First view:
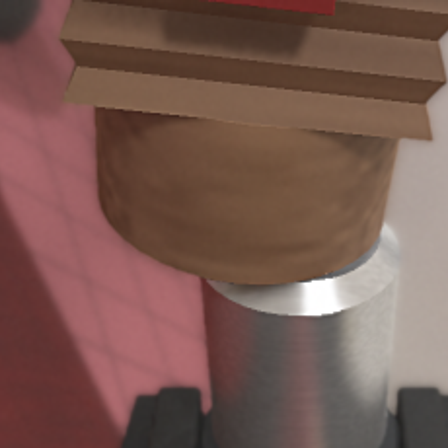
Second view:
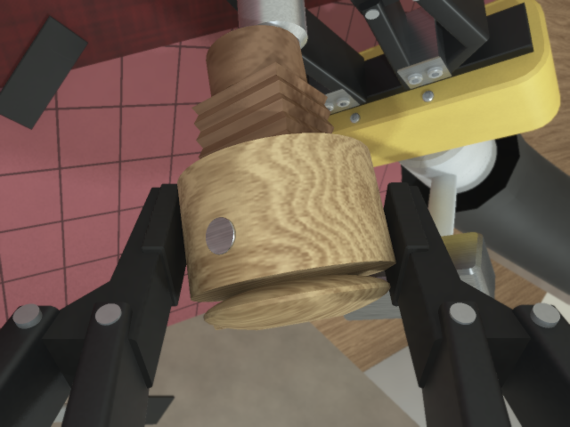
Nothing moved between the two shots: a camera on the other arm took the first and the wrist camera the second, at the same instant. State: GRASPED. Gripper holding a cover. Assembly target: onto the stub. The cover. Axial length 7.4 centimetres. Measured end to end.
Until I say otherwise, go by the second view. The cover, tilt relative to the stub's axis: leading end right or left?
Left
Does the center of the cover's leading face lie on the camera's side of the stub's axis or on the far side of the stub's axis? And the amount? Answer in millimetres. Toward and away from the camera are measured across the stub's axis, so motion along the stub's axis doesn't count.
0 mm
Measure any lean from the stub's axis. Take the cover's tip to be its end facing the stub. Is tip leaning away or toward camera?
away
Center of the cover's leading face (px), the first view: [242, 198]
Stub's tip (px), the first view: [299, 232]
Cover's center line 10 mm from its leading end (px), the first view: [251, 96]
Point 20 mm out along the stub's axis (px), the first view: [299, 11]
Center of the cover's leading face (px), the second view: [253, 55]
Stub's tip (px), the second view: [274, 47]
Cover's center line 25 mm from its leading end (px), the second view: [267, 137]
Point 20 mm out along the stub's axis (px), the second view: [279, 115]
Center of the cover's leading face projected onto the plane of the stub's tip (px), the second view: [252, 49]
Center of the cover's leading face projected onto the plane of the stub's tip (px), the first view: [243, 213]
